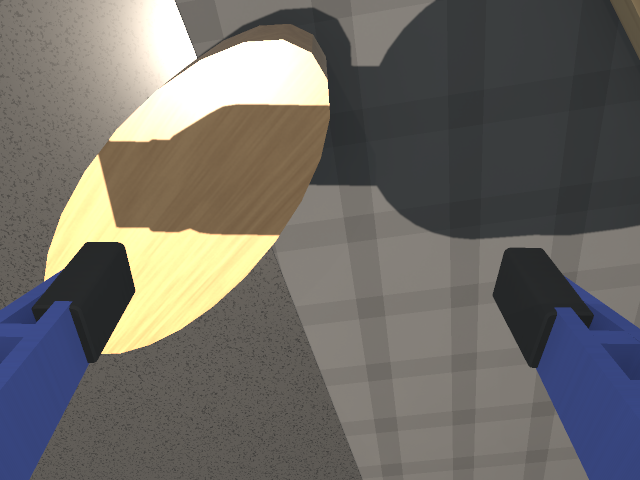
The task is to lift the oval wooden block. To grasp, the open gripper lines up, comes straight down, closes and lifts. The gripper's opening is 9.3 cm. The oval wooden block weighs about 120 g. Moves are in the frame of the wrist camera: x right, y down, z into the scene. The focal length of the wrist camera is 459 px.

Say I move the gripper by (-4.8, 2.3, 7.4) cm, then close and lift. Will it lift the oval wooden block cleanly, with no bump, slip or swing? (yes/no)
no

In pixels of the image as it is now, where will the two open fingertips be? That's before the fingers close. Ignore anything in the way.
(89, 313) and (313, 316)
